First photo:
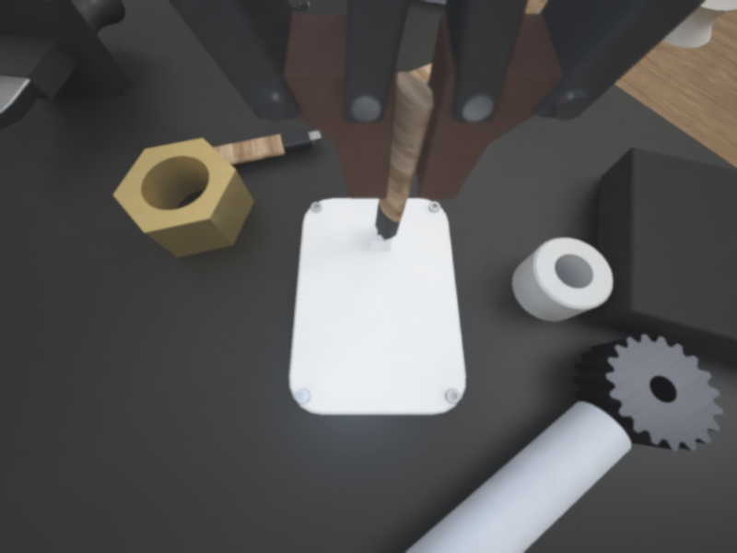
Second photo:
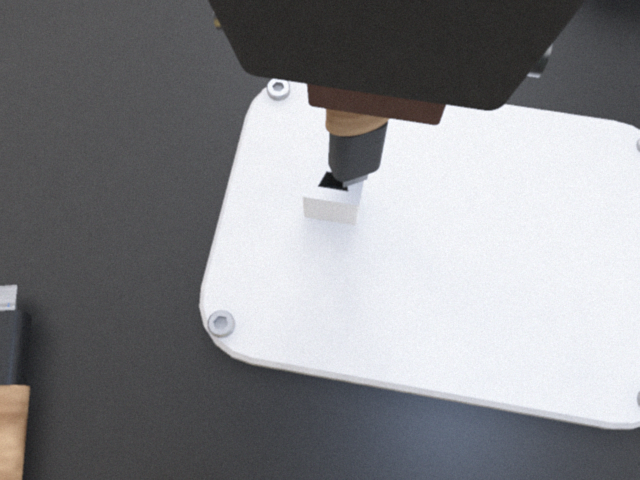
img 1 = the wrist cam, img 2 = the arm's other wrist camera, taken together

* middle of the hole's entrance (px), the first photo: (381, 228)
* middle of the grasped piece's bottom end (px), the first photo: (384, 235)
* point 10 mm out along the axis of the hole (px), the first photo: (382, 214)
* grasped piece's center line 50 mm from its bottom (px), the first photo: (407, 125)
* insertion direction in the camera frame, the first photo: [0.00, 0.37, 0.93]
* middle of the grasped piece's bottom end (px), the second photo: (352, 177)
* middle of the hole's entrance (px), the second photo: (334, 180)
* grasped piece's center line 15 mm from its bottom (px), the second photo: (358, 128)
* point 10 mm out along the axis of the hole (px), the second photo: (335, 152)
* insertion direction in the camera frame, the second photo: [0.00, 0.37, 0.93]
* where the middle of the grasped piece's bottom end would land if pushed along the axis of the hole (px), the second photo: (352, 178)
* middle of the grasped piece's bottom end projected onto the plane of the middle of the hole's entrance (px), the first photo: (384, 235)

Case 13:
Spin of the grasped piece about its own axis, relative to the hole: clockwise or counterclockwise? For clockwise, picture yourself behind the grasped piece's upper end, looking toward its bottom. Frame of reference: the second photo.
counterclockwise

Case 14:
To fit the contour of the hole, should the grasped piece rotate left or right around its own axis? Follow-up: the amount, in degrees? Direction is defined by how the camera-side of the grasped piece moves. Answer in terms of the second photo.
left, 32°

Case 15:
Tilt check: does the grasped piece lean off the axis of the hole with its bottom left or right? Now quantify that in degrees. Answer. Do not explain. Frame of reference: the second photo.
left, 1°

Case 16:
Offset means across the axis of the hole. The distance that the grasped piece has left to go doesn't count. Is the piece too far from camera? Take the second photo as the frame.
Yes

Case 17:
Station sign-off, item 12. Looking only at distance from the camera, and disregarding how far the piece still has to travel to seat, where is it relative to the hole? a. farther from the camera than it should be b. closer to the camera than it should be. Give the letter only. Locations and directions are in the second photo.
a

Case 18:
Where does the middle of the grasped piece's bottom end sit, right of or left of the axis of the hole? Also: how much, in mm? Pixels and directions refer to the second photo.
right, 3 mm

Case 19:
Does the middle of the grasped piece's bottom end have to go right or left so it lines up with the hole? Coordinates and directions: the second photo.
left

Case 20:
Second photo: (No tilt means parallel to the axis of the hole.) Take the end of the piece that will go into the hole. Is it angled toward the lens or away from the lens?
Toward the lens

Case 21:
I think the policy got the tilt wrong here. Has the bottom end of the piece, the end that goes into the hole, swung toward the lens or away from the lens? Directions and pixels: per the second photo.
toward
